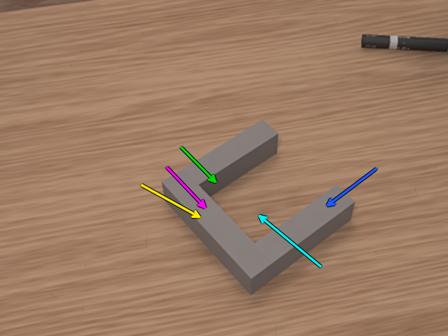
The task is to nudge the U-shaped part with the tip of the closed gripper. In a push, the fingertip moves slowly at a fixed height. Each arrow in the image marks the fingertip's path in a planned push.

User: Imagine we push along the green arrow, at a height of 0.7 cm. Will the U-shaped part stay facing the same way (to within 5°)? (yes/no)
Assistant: yes
